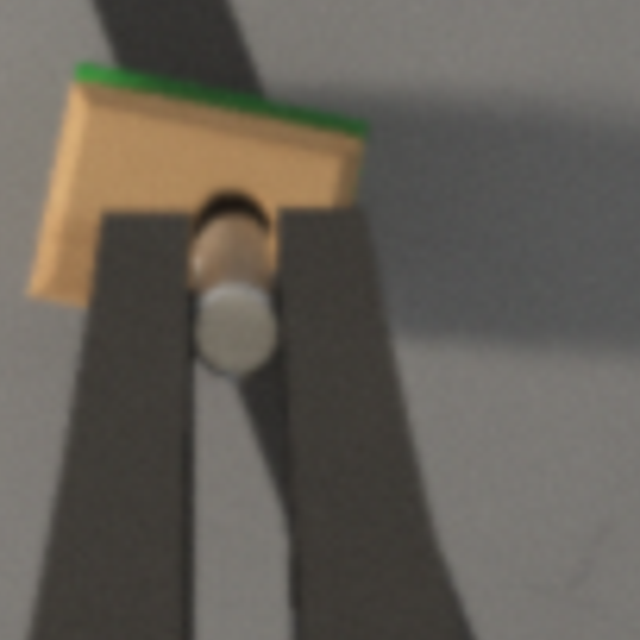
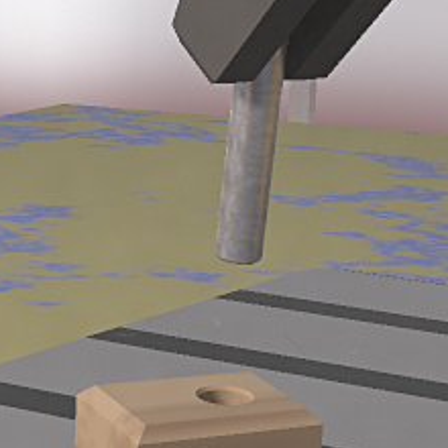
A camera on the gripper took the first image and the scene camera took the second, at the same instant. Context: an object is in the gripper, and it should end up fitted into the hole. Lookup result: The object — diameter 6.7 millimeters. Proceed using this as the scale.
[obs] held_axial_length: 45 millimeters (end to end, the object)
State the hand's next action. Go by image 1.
Tilt the object's rear end 3 deg up in the image, pivoting on its leading end. Shift the object 0.6 mm up in the image. Then slide it straight in.

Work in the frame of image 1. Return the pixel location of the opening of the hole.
(234, 231)

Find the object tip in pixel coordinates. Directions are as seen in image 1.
(234, 253)

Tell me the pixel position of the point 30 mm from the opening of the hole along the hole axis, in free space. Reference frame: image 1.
(233, 253)

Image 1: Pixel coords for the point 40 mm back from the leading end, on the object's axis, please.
(235, 321)

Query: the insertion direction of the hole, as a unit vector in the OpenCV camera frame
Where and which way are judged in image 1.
[0.04, 0.11, 0.99]

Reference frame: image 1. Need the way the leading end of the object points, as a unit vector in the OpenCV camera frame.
[0.03, 0.05, 1.00]

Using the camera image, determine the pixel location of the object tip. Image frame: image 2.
(238, 258)

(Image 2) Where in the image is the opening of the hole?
(224, 395)

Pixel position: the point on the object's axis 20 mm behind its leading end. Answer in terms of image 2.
(254, 118)

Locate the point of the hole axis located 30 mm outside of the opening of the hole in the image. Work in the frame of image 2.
(240, 192)

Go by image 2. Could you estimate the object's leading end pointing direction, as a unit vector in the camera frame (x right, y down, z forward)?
[-0.12, 0.92, 0.37]

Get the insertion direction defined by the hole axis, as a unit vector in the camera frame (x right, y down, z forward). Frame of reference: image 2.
[-0.09, 0.94, 0.34]

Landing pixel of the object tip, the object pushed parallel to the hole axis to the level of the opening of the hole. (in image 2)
(227, 396)

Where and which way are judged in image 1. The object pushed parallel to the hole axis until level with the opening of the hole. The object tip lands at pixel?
(234, 238)

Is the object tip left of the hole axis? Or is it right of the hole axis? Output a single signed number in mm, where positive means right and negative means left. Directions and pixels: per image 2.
+0.4
